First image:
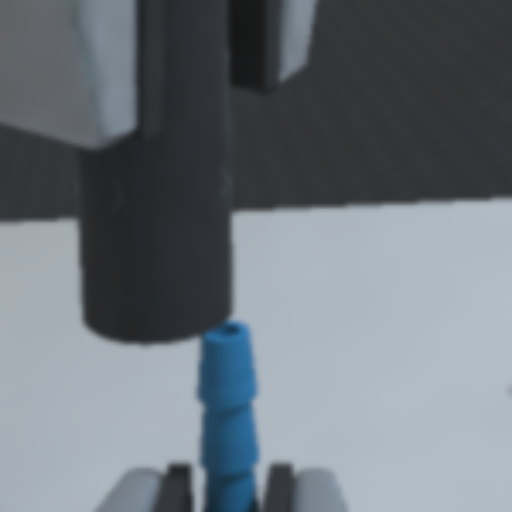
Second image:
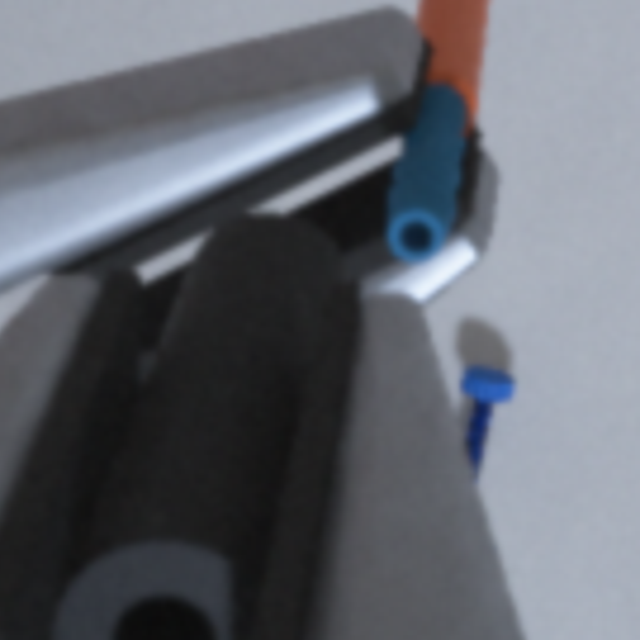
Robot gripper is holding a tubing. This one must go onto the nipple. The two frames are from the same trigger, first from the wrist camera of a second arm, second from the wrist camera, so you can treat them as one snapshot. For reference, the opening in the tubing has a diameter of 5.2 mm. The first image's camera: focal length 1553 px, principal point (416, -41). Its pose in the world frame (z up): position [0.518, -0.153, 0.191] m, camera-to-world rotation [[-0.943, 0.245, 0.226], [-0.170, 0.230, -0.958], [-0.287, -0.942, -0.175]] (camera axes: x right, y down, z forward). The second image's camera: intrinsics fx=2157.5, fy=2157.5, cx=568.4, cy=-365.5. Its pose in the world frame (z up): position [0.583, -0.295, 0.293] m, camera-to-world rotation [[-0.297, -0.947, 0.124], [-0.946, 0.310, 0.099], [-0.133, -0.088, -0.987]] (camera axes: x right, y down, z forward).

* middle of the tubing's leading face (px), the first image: (158, 315)
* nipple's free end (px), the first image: (225, 330)
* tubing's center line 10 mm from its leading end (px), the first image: (154, 179)
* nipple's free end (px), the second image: (416, 237)
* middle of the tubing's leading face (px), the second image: (269, 286)
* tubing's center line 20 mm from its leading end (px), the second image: (220, 452)
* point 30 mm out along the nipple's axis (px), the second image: (377, 483)
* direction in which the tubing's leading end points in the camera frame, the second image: [0.00, -0.17, 0.99]
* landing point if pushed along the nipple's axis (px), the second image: (279, 251)
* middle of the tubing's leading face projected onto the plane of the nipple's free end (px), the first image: (161, 381)
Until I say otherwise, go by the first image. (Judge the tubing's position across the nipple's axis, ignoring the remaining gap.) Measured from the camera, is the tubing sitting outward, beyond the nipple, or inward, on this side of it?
Inward
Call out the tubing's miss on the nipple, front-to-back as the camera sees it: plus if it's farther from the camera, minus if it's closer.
-8.0 mm
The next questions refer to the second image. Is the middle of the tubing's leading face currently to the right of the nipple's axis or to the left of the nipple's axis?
left
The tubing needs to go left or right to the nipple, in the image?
Right
